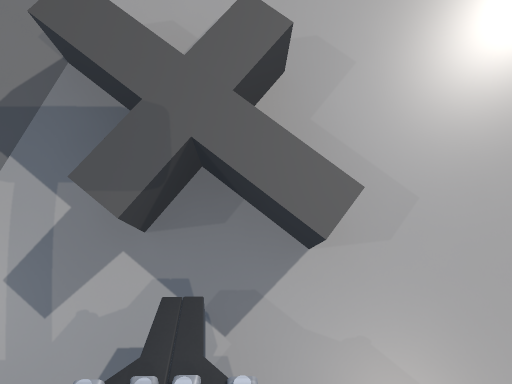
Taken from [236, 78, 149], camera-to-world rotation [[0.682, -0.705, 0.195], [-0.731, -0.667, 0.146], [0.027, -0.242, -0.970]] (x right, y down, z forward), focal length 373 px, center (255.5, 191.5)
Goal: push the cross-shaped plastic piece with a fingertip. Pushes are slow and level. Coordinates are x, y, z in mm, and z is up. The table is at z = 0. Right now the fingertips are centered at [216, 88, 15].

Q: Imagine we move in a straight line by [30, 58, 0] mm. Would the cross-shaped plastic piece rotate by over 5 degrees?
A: Yes

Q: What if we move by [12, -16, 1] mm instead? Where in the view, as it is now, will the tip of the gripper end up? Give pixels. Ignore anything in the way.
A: [241, 313]

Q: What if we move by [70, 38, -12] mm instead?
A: [243, 117]
